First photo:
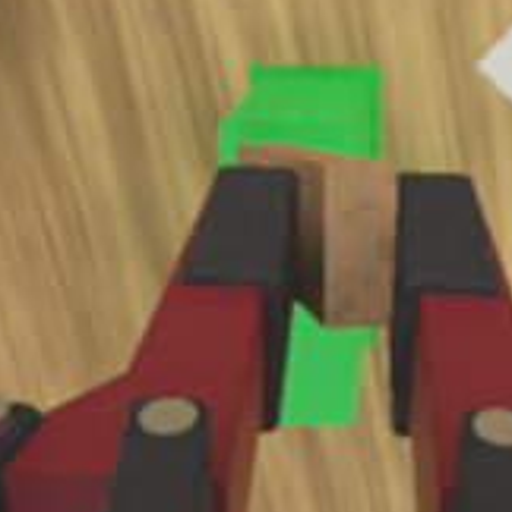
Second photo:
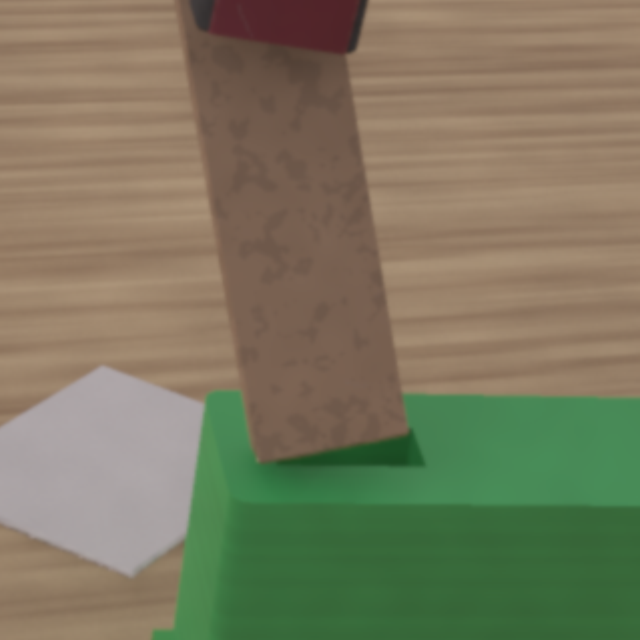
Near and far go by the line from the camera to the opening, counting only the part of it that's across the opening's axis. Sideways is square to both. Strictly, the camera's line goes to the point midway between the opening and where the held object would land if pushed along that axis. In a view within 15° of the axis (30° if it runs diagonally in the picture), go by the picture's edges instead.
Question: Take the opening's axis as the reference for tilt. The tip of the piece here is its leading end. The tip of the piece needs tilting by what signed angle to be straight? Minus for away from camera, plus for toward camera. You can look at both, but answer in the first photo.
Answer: +22°

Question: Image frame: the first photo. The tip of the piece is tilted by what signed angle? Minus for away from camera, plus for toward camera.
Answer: -22°

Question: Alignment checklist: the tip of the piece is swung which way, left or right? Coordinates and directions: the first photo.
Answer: left

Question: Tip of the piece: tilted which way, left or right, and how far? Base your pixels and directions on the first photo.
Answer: 12° to the left

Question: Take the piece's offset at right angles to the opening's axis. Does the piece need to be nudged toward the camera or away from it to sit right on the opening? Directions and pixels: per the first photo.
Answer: Away from it

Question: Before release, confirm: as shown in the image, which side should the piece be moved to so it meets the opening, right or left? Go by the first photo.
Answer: Right
